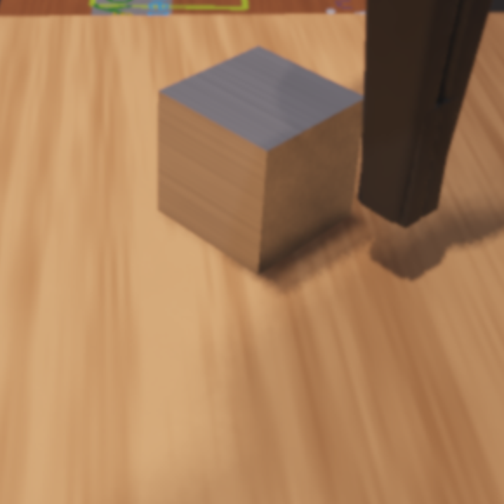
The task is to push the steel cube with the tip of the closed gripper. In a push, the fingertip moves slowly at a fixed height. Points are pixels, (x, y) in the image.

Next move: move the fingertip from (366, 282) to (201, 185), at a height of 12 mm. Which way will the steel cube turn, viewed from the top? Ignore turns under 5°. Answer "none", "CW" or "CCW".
CW
